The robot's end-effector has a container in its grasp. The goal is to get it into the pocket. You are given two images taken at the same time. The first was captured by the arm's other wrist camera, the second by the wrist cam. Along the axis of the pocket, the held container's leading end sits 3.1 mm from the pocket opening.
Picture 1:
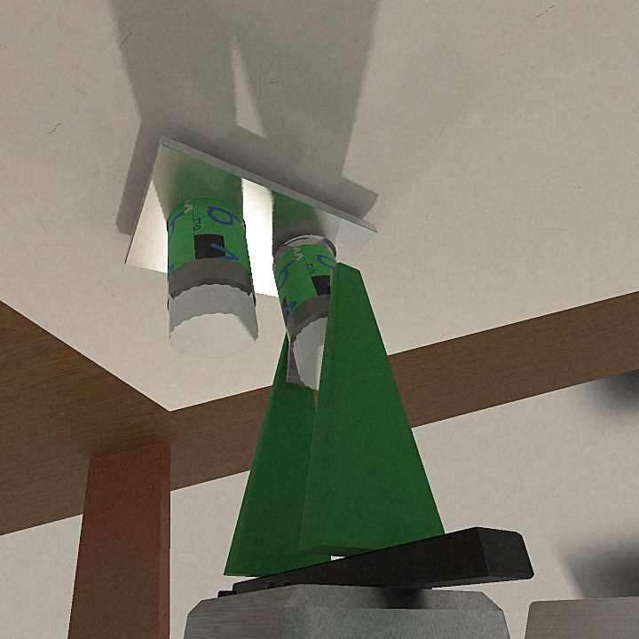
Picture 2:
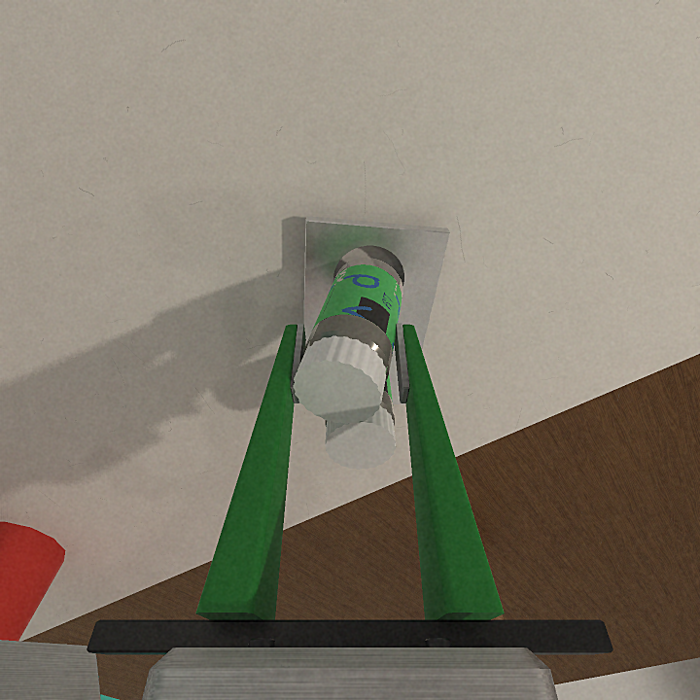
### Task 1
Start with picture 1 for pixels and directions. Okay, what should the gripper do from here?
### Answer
Swing the container's rear end 3° left and 12° farther from the camera, pivoting on its leading end. Move the container 1.6 mm right and 1.2 mm farther from the camera. Then slide it straight in.
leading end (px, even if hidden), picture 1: (302, 262)
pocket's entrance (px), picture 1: (305, 259)
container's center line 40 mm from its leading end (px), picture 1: (321, 316)
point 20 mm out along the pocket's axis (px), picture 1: (313, 289)
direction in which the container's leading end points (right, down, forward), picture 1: [-0.23, -0.68, 0.70]
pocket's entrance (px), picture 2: (369, 279)
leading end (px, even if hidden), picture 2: (369, 286)
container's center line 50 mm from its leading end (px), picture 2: (347, 359)
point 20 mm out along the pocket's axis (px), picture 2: (370, 300)
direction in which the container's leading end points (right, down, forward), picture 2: [0.19, -0.64, 0.74]
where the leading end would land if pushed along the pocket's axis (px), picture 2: (368, 283)
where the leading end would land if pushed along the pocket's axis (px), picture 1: (301, 258)
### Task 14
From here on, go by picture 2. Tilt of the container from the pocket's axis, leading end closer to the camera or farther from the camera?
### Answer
closer
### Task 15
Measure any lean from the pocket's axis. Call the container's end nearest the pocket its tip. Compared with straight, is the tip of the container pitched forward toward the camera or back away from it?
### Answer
The tip is pitched forward toward the camera.
